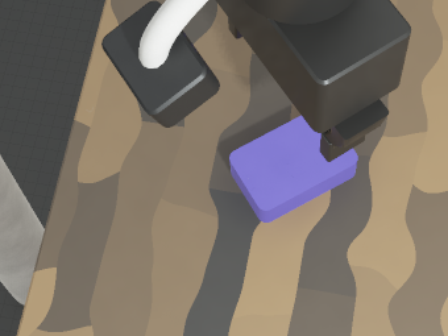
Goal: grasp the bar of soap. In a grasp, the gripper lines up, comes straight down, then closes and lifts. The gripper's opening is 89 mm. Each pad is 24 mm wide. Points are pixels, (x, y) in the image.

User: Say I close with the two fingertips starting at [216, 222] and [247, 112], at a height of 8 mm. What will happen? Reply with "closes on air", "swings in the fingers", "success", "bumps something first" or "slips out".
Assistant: slips out
